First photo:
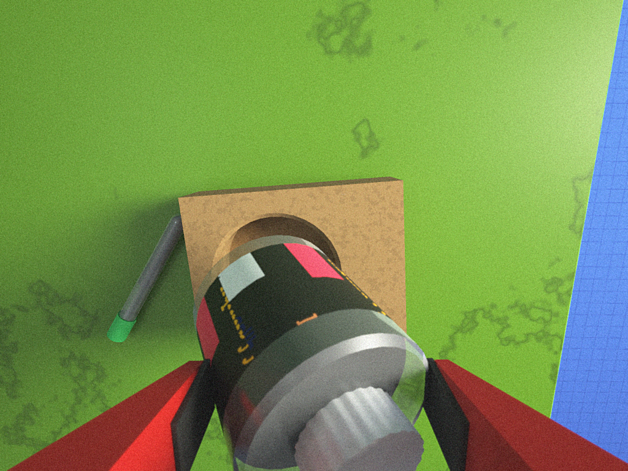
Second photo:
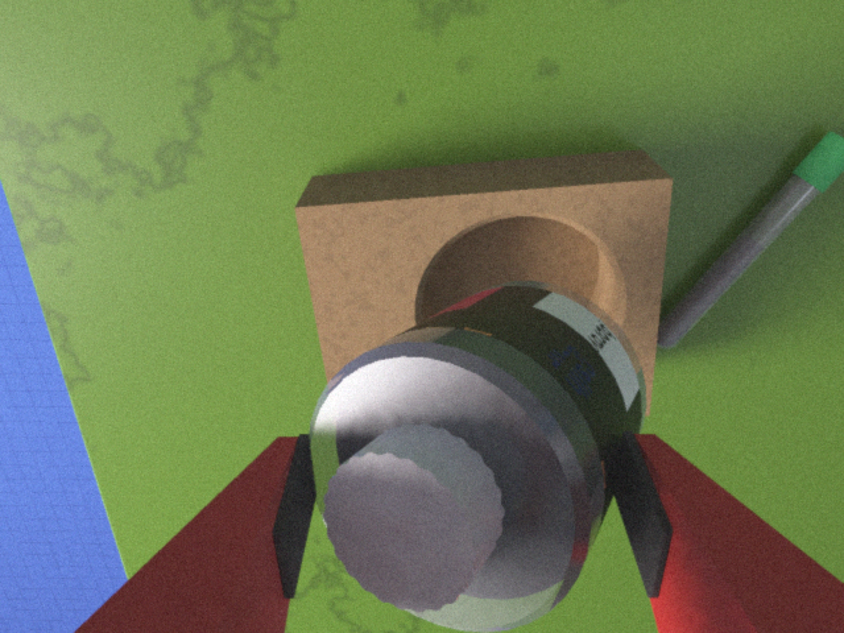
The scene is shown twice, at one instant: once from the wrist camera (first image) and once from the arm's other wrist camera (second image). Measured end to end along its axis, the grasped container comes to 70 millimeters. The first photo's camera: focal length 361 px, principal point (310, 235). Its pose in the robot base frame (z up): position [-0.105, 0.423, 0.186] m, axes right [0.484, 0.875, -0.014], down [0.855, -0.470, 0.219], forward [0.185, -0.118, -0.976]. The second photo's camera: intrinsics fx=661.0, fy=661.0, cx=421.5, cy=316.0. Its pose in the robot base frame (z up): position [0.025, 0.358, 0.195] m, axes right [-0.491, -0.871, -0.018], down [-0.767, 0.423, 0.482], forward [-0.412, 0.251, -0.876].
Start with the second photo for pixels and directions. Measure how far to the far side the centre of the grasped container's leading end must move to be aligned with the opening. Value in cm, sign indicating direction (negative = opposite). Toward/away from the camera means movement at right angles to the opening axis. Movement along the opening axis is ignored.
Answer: -0.3

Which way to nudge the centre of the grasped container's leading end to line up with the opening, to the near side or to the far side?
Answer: Near side

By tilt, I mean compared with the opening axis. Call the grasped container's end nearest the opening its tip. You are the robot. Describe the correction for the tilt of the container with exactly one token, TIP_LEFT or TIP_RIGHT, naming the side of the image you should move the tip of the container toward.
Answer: TIP_LEFT

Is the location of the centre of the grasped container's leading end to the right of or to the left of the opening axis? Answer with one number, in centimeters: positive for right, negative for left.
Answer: -0.1

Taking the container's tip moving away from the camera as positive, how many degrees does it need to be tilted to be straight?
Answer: -20°

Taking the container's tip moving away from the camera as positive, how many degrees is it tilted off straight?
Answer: 20°
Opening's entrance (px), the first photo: (276, 277)
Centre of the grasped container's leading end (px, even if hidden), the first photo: (267, 299)
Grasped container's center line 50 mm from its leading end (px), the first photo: (330, 405)
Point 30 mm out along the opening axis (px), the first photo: (268, 303)
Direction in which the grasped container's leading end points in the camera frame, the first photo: [-0.42, -0.40, 0.81]
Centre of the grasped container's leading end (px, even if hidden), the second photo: (533, 386)
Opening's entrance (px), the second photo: (519, 311)
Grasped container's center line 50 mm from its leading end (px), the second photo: (448, 476)
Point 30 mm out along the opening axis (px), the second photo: (533, 369)
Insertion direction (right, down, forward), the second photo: [0.02, -0.48, 0.88]
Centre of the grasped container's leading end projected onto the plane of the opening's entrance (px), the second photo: (519, 321)
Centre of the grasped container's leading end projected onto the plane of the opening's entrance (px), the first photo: (276, 271)

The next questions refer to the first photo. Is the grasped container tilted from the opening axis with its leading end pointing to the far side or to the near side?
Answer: Near side

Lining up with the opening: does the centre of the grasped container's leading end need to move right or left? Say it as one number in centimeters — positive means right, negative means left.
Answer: +0.1

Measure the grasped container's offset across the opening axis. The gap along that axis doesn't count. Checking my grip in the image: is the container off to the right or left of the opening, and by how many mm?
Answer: Left, 1 mm
